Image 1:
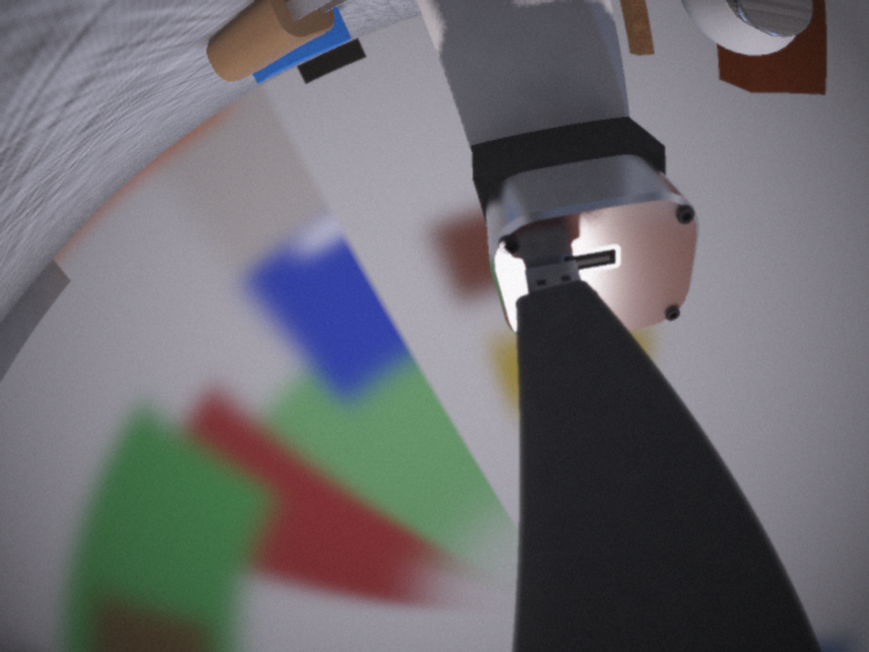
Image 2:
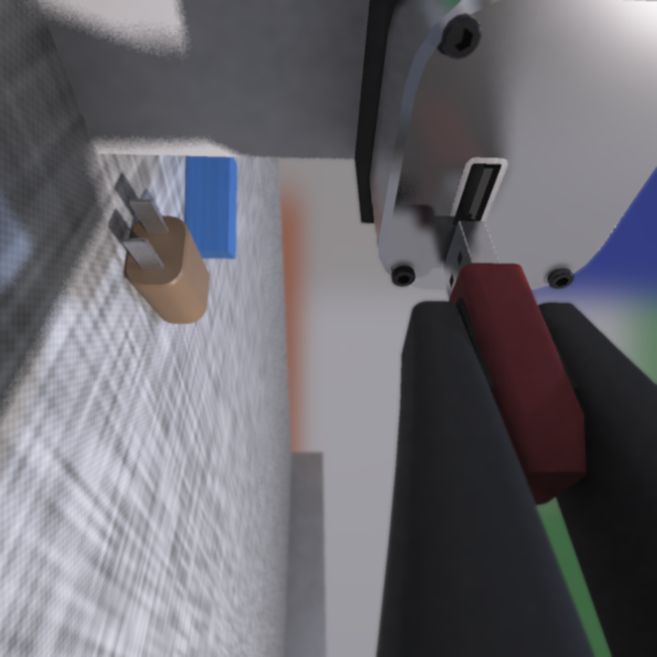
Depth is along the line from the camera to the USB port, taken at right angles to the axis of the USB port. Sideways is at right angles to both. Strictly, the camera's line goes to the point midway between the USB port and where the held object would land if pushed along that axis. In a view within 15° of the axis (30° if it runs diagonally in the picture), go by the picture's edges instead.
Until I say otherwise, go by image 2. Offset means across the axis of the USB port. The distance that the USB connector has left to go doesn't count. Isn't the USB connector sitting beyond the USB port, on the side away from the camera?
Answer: Yes

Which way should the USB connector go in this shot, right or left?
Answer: It should go right.

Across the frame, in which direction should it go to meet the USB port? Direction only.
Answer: right

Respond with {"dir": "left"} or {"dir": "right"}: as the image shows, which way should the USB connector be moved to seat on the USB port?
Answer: {"dir": "right"}
